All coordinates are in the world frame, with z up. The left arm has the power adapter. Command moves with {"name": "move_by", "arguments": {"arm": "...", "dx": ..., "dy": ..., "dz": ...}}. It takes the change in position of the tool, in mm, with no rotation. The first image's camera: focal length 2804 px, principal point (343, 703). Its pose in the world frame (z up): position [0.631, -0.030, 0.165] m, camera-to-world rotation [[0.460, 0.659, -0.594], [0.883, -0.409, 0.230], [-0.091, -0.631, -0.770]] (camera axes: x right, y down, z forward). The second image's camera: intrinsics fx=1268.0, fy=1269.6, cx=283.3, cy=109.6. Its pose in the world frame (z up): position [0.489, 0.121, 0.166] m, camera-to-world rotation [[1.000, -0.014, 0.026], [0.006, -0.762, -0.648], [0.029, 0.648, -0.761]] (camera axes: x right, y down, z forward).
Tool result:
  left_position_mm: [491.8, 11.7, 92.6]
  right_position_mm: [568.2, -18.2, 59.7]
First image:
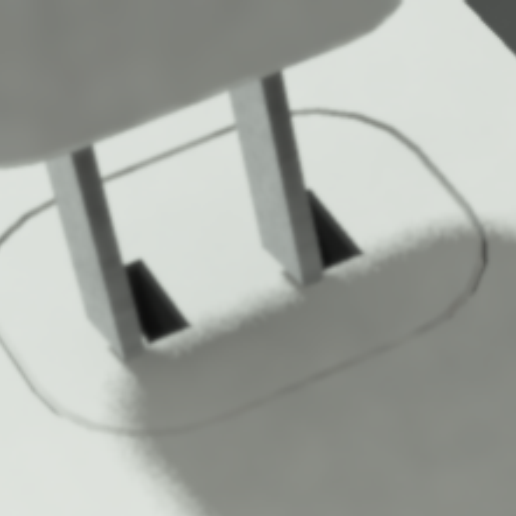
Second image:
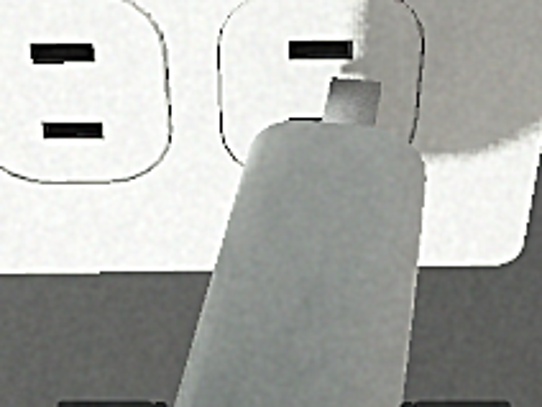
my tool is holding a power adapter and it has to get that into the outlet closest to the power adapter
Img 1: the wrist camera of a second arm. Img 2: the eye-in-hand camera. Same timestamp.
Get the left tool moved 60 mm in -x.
{"name": "move_by", "arguments": {"arm": "left", "dx": -60.0, "dy": 0.0, "dz": 0.0}}
